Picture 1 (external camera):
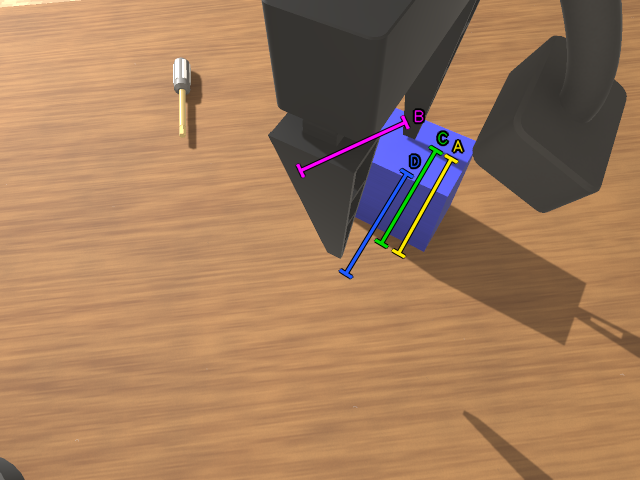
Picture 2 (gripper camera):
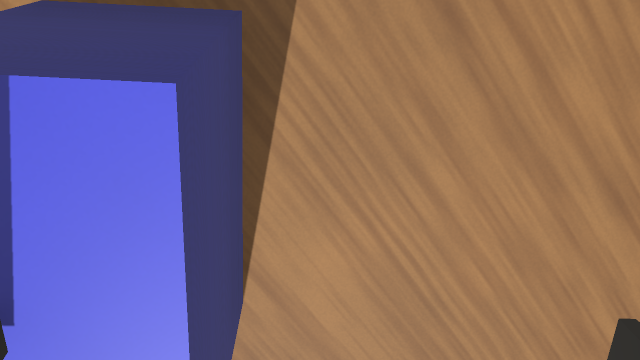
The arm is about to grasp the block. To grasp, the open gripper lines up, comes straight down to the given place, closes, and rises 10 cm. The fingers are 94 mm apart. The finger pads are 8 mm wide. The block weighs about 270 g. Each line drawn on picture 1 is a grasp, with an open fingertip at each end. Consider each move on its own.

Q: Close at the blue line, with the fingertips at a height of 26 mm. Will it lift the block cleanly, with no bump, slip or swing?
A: No

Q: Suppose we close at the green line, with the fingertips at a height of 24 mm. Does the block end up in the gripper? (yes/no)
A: yes

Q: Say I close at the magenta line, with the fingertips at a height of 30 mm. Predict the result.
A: It slips out as the fingers close.
